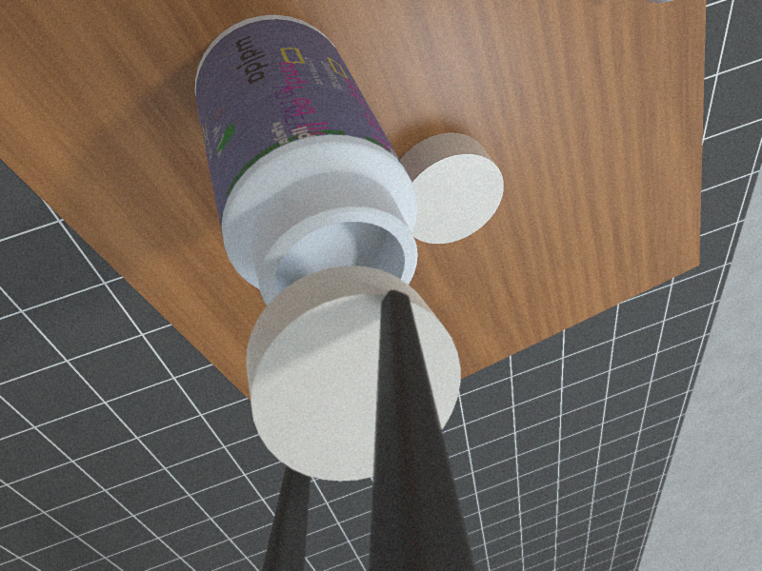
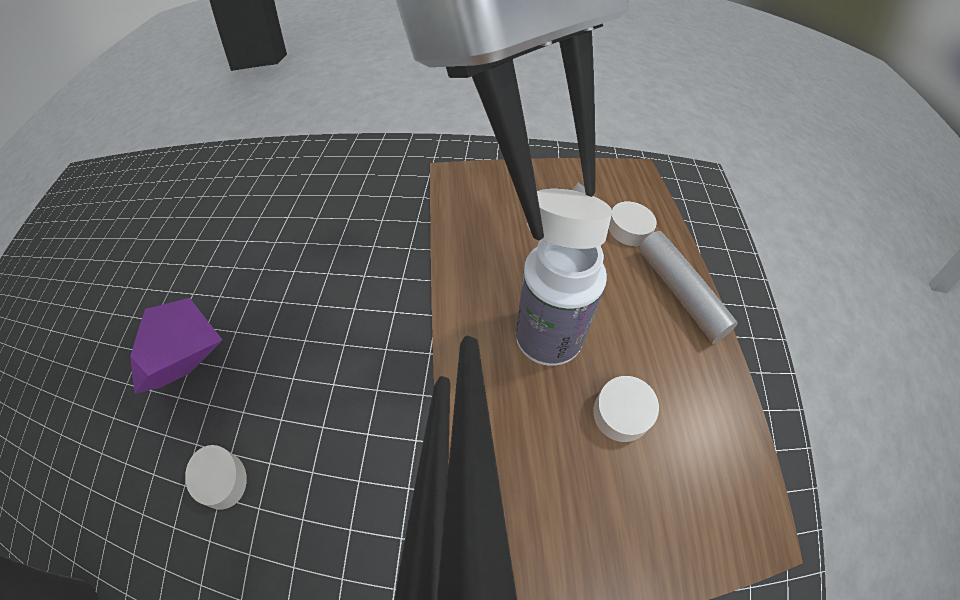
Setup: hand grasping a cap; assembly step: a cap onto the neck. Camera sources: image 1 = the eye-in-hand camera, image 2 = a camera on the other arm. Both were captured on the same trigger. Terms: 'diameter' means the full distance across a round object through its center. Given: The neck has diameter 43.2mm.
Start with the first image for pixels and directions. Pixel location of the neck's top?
[341, 275]
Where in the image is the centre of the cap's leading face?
[344, 355]
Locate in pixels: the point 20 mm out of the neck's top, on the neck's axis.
[361, 329]
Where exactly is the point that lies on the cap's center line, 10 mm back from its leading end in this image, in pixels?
[352, 375]
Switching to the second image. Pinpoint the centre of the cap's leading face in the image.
[566, 230]
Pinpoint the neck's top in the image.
[570, 250]
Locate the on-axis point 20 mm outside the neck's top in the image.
[576, 229]
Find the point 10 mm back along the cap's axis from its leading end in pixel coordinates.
[569, 215]
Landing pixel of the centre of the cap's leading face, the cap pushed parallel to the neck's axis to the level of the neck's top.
[561, 255]
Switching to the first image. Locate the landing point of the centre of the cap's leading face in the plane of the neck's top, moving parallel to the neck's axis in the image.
[323, 293]
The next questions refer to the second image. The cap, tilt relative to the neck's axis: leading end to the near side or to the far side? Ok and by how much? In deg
21° to the near side
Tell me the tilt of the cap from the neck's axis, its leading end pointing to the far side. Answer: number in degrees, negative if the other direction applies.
-21
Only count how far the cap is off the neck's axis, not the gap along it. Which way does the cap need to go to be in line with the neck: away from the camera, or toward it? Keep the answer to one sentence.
It needs to go away from the camera.
